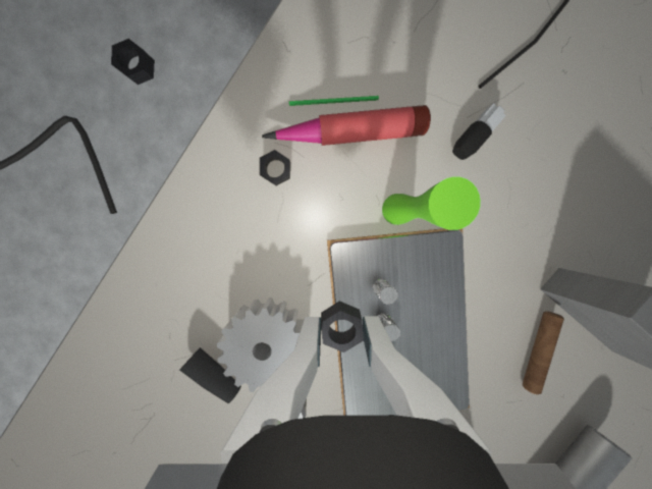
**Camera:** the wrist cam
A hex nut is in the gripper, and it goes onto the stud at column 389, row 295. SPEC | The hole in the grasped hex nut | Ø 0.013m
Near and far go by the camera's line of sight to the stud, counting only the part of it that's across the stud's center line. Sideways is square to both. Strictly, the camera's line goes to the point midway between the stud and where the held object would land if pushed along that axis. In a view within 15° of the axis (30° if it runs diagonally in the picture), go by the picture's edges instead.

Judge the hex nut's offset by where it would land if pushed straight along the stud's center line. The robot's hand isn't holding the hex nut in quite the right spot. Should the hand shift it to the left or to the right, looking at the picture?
It should shift it to the right.
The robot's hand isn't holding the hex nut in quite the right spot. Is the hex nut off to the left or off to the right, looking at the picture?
It's off to the left.
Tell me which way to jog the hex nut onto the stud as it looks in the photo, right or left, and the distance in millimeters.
Right, 30 millimeters
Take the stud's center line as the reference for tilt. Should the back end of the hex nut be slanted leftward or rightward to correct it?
It should be slanted rightward.
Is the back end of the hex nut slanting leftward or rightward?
It slants leftward.
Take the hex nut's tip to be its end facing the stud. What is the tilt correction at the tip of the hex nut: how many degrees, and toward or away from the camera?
6° away from the camera
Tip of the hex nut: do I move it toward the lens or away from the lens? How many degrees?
Away from the lens, 6°
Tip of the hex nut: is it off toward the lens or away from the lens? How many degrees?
Toward the lens, 6°
